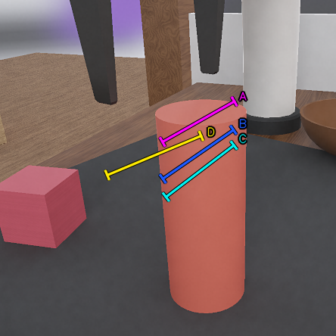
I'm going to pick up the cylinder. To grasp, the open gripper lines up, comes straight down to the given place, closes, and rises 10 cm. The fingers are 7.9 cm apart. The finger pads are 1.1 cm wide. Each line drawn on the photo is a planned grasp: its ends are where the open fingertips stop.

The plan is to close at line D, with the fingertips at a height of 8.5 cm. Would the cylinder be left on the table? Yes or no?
Yes
